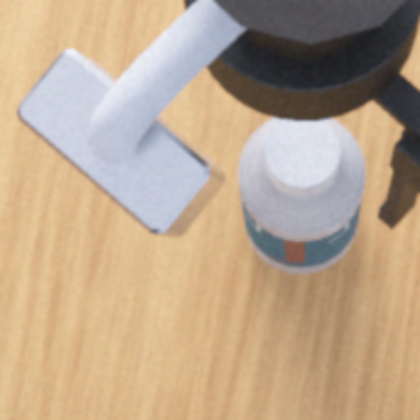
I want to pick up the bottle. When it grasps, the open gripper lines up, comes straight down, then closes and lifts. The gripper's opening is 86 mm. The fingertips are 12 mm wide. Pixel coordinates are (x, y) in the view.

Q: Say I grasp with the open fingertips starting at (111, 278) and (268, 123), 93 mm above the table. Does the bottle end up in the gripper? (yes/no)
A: no
